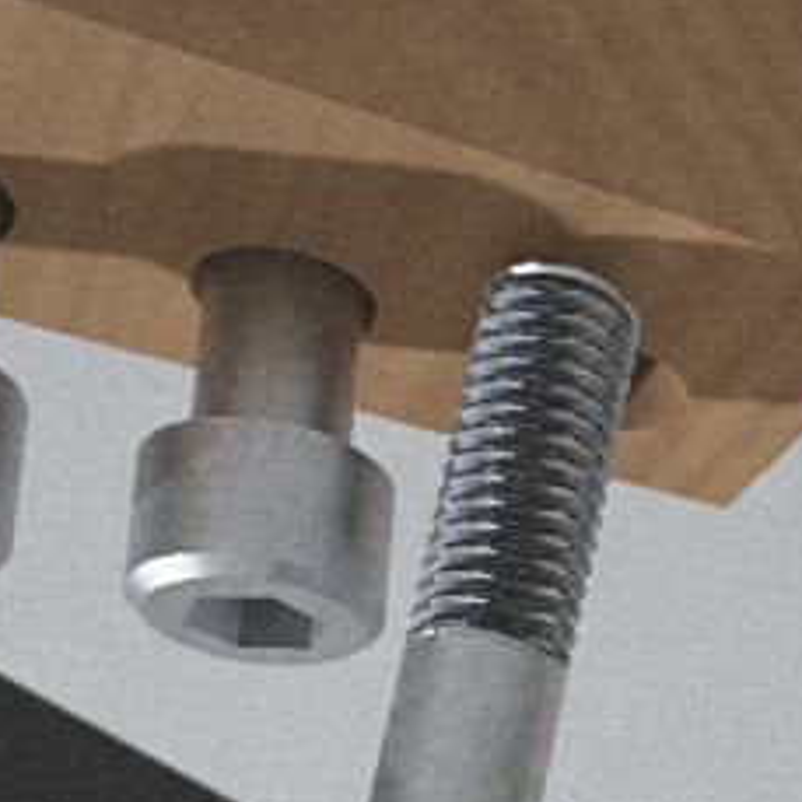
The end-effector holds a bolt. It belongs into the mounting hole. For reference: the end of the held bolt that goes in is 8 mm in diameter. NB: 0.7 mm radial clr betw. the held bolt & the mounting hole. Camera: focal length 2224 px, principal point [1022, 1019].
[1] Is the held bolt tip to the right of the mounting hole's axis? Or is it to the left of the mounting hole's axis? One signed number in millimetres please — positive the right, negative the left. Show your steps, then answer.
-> Tip at [564, 303], mounting hole at [604, 389]
Gap along the axis ≈ 1.7 mm
Pushed straight in, it lands at [566, 272]
Its miss has a component of 43.9 px to the left
Scale that way ≈ 19.29 px/mm
Offset = 43.9 / 19.29 = 2.3 mm
Answer: -2.3
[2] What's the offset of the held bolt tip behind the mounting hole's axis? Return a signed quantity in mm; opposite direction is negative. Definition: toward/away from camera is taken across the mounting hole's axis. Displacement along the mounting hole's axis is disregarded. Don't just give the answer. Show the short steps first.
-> Tip at [564, 303], mounting hole at [604, 389]
Gap along the axis ≈ 1.7 mm
Pushed straight in, it lands at [566, 272]
Its miss has a component of 111.9 px toward the viewer
Scale that way ≈ 9.93 px/mm
Offset = 111.9 / 9.93 = 11.3 mm
Answer: -11.3
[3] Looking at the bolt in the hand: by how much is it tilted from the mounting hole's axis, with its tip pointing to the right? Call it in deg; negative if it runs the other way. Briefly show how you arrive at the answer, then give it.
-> Tip at [564, 303]
20 mm back along its center line: [486, 666]
If it were straight, that would be at [544, 674]
The difference has a component of 58.7 px to the left
At about 21.35 px/mm, that's 58.7 / 21.35 = 2.7 mm
Its rear end leans asin(2.7 / 20) = 8° that way, so its tip points to the right
Answer: 8
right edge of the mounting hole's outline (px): [688, 398]
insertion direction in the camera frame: [0.00, -0.97, 0.24]
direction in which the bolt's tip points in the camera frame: [0.14, -0.96, 0.26]
